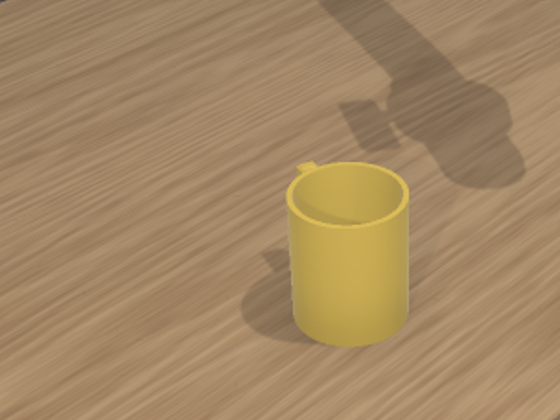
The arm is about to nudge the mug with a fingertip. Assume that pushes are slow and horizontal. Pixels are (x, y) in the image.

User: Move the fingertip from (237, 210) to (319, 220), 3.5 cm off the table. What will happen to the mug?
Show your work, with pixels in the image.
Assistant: In the image, it goes mostly right.
The center of mass is at (345, 256).
The push's line passes above the center of mass.
Pushing right, above the center of mass, turns it clockwise.
Answer: It slides, and turns clockwise by about 25° (seen from above).
